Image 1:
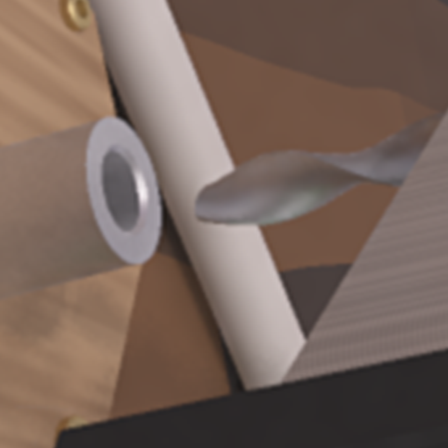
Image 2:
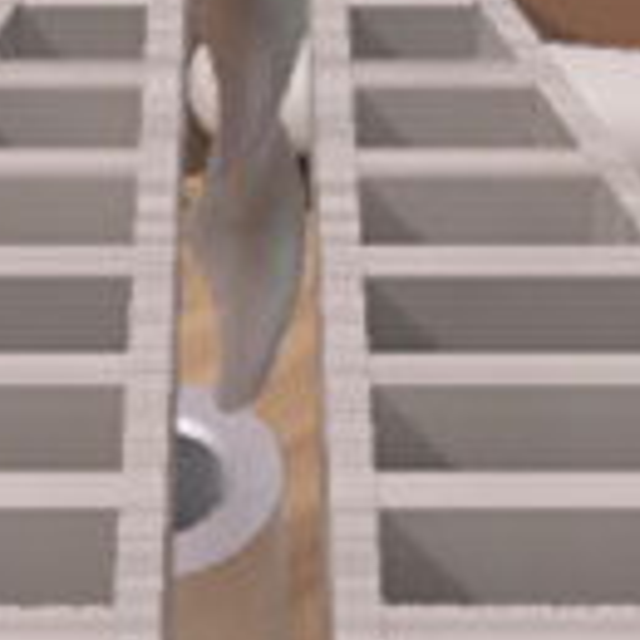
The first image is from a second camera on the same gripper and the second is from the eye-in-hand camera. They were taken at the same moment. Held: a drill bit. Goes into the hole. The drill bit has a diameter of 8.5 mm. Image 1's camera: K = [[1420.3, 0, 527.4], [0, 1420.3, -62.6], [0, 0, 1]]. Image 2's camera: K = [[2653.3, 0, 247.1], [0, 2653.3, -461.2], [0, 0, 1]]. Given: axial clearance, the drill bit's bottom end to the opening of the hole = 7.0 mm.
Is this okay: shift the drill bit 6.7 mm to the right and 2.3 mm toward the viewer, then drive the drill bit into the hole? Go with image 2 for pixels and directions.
Not yet. That move goes the wrong way. Swing the drill bit's rear end 2° to the left, pivoting on its leading end. Move the drill bit 6.7 mm to the left and 2.3 mm toward the viewer. Then guide it straight in.
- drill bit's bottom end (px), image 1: (206, 202)
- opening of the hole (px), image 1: (125, 189)
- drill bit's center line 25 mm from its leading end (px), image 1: (401, 158)
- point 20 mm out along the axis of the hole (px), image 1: (281, 148)
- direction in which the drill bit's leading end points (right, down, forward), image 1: [-0.96, 0.24, 0.13]
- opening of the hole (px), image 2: (156, 475)
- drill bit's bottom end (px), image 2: (245, 371)
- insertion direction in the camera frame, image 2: [0.04, 0.88, 0.47]
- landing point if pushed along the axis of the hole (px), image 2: (249, 443)
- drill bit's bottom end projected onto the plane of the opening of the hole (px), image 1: (153, 216)

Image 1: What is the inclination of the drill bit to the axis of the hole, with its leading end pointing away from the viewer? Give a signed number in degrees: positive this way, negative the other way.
-1
